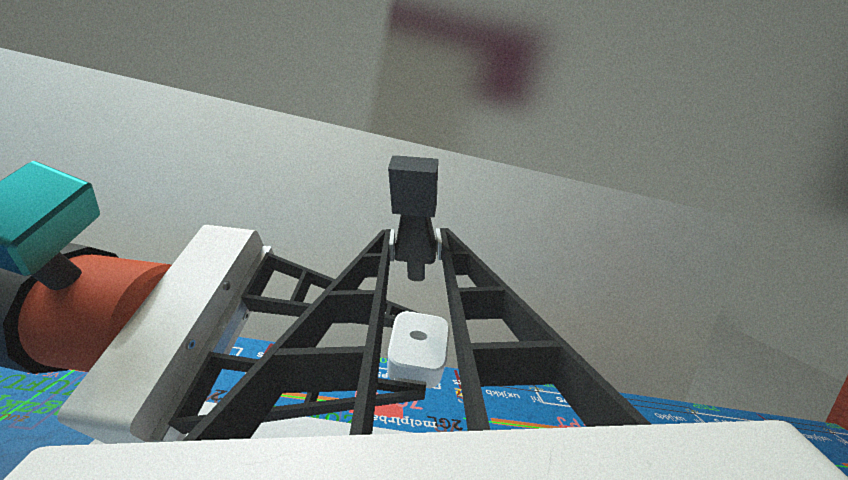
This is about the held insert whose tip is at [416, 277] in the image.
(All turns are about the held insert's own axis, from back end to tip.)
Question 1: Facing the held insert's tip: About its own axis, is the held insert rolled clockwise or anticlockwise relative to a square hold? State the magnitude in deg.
9° anticlockwise
